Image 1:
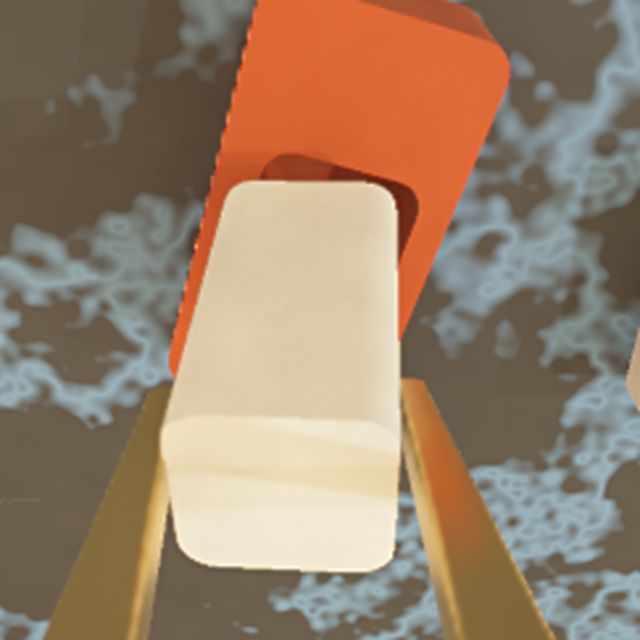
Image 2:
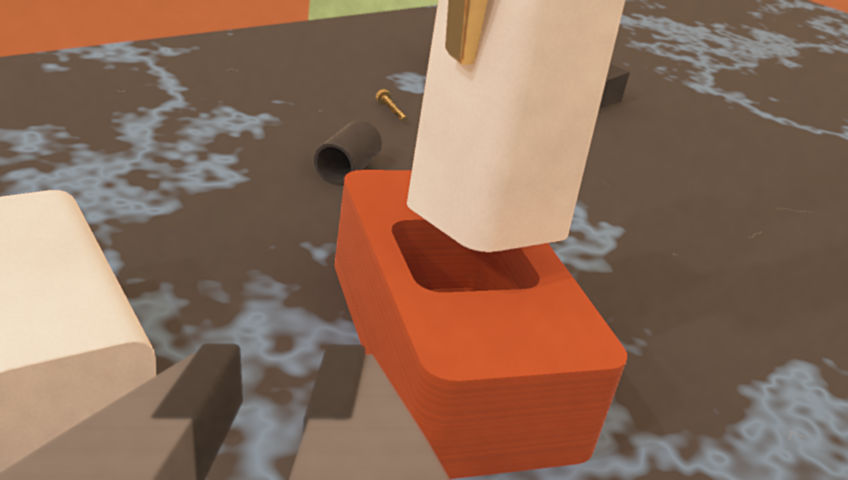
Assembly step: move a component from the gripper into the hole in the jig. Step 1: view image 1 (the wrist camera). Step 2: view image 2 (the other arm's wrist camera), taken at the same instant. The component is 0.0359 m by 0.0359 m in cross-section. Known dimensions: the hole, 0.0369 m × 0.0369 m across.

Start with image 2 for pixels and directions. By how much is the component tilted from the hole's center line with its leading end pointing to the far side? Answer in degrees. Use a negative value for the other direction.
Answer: -8
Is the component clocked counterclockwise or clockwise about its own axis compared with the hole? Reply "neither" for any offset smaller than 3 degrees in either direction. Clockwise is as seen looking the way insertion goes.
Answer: Counterclockwise
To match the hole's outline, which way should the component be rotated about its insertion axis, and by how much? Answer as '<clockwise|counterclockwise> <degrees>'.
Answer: clockwise 17
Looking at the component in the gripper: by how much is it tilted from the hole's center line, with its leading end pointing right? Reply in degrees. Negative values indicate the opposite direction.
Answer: 1
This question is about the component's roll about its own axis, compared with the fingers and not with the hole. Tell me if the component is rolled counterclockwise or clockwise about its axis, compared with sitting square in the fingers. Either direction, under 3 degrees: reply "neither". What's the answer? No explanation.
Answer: neither
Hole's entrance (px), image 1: (325, 240)
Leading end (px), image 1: (310, 254)
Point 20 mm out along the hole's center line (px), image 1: (327, 282)
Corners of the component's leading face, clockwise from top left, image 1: (222, 179), (397, 182), (389, 321), (234, 317)
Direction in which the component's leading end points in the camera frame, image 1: [0.07, -0.64, 0.77]
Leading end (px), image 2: (486, 219)
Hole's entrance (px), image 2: (464, 252)
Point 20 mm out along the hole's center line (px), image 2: (476, 191)
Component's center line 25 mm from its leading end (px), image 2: (503, 133)
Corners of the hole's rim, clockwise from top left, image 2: (386, 220), (500, 218), (547, 288), (420, 293)
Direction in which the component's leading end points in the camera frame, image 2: [-0.15, 0.90, 0.40]
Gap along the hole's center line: 12 mm
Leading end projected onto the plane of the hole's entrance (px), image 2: (478, 255)
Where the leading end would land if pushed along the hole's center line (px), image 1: (310, 230)
